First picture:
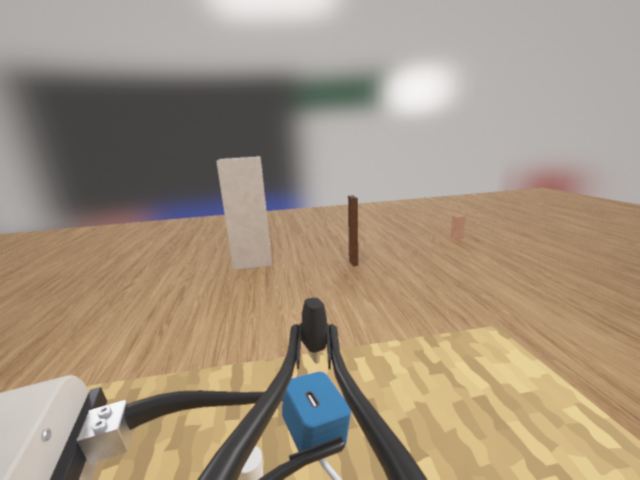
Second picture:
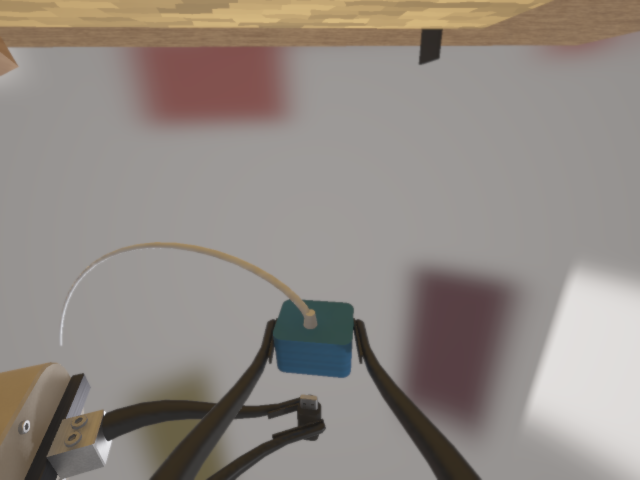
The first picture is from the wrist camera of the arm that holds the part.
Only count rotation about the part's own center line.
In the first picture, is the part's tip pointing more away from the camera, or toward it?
Away
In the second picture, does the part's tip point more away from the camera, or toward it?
Toward
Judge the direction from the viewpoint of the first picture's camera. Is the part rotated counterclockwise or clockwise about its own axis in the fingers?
Counterclockwise
